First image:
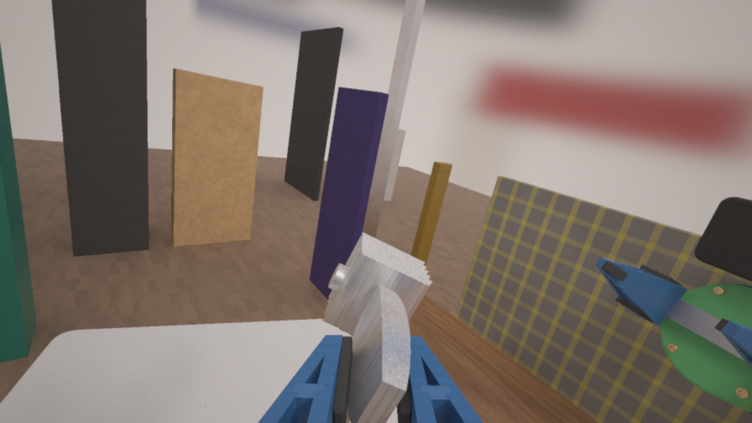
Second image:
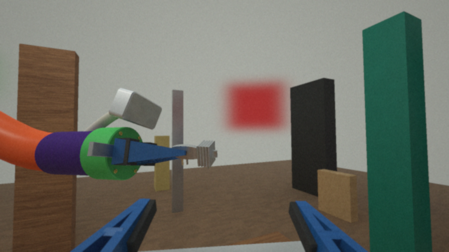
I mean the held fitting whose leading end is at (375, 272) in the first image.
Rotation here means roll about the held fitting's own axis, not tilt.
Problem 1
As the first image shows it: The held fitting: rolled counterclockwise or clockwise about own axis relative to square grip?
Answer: clockwise

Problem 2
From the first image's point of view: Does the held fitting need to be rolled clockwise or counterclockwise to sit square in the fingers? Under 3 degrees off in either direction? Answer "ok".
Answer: counterclockwise

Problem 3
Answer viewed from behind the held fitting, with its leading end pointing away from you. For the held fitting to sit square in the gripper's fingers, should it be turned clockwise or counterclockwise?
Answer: counterclockwise
